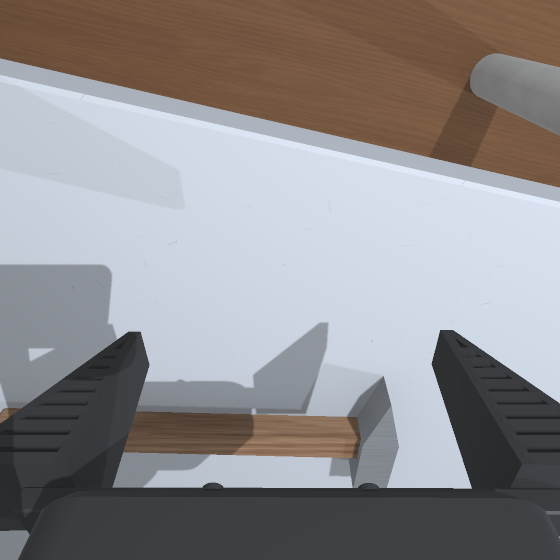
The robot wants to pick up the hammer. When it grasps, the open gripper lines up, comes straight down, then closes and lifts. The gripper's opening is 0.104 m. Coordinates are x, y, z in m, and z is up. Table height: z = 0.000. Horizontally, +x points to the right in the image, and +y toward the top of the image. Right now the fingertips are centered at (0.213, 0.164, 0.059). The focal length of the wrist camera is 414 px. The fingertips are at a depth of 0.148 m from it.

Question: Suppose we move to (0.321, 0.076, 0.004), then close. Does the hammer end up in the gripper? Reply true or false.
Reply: false

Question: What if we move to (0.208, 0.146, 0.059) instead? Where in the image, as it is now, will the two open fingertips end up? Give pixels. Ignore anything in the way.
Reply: (140, 383) and (412, 382)

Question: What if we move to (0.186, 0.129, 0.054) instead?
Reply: (99, 399) and (348, 399)

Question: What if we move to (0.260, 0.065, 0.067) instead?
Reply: (277, 514) and (497, 515)

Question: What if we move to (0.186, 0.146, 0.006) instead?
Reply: (128, 300) and (339, 298)
